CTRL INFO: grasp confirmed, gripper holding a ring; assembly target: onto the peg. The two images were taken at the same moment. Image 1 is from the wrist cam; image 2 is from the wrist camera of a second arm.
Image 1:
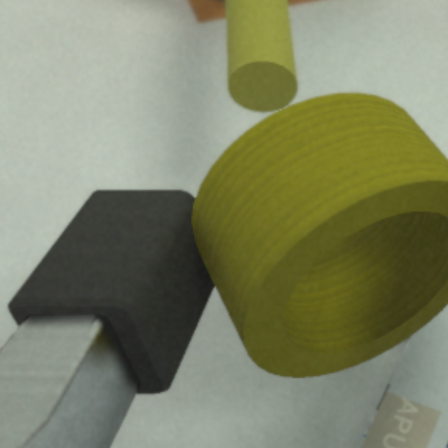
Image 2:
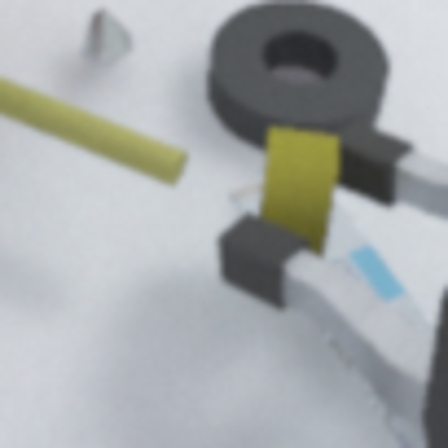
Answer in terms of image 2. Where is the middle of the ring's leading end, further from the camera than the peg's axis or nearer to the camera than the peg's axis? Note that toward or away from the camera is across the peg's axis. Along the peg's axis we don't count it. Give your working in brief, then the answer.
Image 2: leading end at [261, 191], peg at [179, 169]
Image 1: leading end at [316, 193], peg at [263, 87]
Let g be the gap along the axis, d the offset away from image 2's camera, and s the offset downward in image 2
s ≈ -2.6 mm
In image 2 it looks 18.5 mm out along the axis: 0.96 g + 0.28 d = 18.5
In image 1 it looks 5.1 mm across the axis (right is positive): 0.79 d - 0.61 s = 5.1
Solving: g = 18.0 mm, d = 4.4 mm
So: Further

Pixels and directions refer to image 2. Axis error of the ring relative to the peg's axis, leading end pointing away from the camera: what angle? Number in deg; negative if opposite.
-13
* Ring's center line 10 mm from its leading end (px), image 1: [355, 252]
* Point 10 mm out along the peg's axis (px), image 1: [267, 142]
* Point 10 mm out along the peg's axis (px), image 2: [220, 186]
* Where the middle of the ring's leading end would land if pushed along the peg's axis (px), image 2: [189, 161]
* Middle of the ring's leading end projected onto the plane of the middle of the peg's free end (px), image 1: [303, 90]

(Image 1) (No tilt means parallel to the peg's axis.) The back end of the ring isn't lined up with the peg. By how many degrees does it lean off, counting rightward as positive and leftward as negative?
+19°

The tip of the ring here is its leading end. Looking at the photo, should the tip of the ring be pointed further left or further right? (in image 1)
It should be pointed further right.
